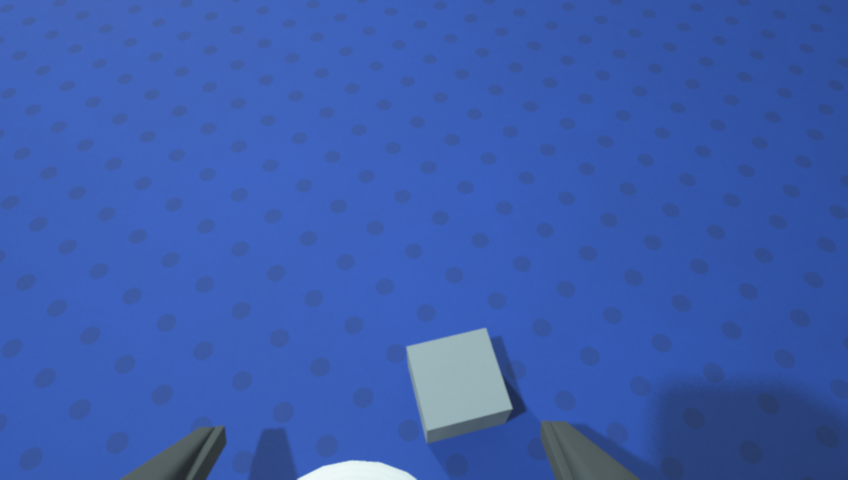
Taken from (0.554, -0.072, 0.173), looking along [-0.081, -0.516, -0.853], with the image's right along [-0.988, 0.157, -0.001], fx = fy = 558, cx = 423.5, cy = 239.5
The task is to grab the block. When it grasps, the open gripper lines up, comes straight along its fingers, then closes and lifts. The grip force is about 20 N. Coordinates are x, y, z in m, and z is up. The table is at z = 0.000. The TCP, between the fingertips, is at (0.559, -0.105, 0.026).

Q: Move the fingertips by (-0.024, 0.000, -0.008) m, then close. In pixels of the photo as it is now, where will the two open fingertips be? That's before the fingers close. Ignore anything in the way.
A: (324, 425) and (619, 420)

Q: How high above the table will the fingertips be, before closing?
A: 0.018 m

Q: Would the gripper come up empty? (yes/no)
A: yes

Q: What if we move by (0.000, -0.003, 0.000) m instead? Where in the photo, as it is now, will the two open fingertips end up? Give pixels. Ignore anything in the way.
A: (226, 421) and (536, 416)

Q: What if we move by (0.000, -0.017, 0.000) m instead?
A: (228, 369) and (523, 364)

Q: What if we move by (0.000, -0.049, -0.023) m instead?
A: (251, 300) and (489, 297)
